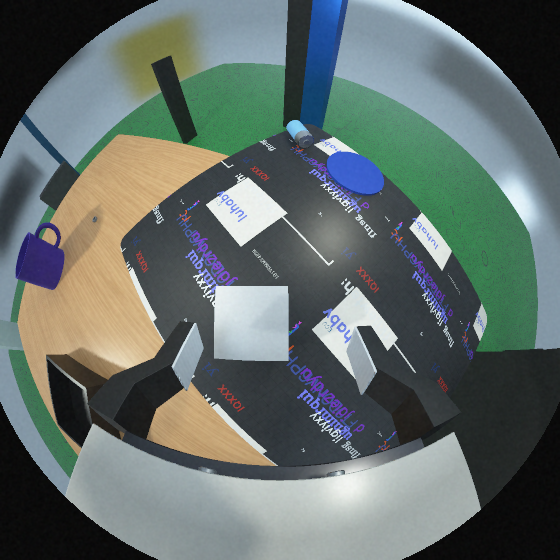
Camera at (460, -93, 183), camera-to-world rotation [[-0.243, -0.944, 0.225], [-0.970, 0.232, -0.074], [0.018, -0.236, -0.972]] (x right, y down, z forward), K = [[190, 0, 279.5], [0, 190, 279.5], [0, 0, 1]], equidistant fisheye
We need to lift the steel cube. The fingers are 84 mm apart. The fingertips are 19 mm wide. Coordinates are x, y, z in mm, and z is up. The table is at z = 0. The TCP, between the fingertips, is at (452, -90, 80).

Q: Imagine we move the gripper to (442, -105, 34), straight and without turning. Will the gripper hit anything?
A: Yes.

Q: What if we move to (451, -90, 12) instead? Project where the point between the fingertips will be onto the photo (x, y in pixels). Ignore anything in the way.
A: (275, 335)

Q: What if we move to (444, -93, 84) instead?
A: (284, 354)

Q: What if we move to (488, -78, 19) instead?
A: (253, 297)

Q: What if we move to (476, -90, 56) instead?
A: (266, 302)
